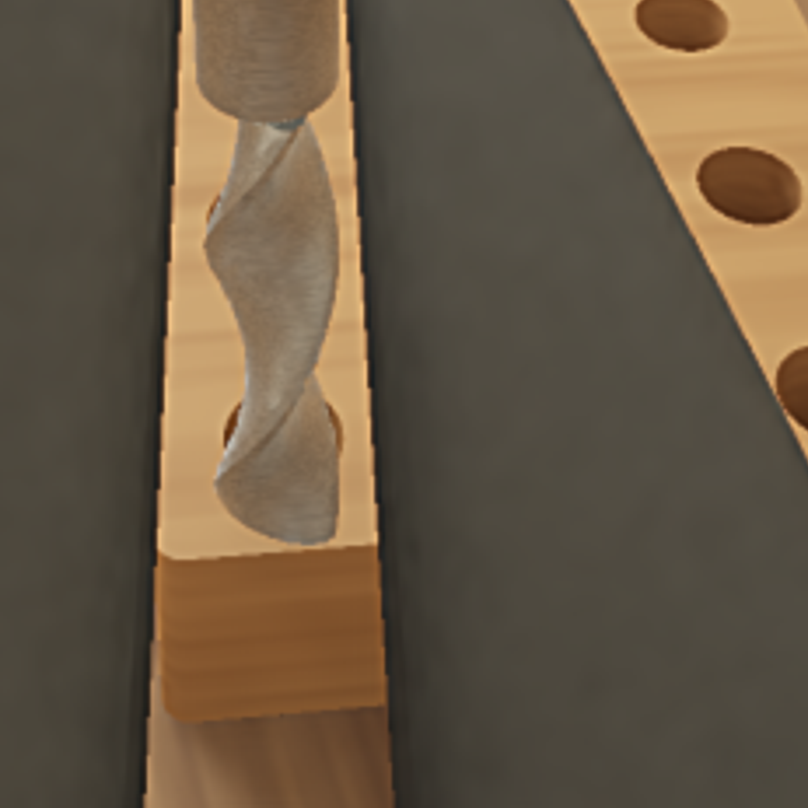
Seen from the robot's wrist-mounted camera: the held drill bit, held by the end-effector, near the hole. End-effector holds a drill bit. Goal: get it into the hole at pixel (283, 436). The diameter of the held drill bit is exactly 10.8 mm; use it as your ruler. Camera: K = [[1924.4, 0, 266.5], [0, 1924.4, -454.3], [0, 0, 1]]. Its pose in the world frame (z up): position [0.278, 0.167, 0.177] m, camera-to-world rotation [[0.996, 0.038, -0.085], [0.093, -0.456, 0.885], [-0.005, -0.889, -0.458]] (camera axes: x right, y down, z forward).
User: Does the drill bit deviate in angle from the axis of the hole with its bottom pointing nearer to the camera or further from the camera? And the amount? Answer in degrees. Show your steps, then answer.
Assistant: Bottom at (277, 513)
50 mm back along its center line: (267, 53)
If it were straight, that would be at (276, 65)
The difference has a component of 12.9 px further from the camera
At about 9.4 px/mm, that's 12.9 / 9.4 = 1.4 mm
Its rear end leans asin(1.4 / 50) = 2° that way, so its bottom points nearer to the camera
=> 2° nearer
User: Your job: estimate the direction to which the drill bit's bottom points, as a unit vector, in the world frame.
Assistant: [0.02, -0.03, -1.00]
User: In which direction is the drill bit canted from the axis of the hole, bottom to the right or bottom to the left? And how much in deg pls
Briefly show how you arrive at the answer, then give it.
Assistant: Bottom at (277, 513)
50 mm back along its center line: (267, 53)
If it were straight, that would be at (276, 65)
The difference has a component of 9.0 px to the left
At about 13.53 px/mm, that's 9.0 / 13.53 = 0.7 mm
Its rear end leans asin(0.7 / 50) = 1° that way, so its bottom points to the right
=> 1° right
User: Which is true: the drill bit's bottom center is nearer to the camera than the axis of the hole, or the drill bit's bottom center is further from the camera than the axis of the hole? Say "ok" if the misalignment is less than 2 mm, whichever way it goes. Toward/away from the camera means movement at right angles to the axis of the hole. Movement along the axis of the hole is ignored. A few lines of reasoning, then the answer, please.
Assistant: Bottom at (277, 513), hole at (283, 436)
Gap along the axis ≈ 4.6 mm
Pushed straight in, it lands at (277, 548)
Its miss has a component of 111.5 px nearer to the camera
Scale that way ≈ 10.03 px/mm
Offset = 111.5 / 10.03 = 11.1 mm
=> Nearer
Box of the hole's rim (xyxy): [223, 385, 343, 490]
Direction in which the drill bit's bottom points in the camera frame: [0.02, 0.90, 0.43]
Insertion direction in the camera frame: [0.00, 0.89, 0.46]
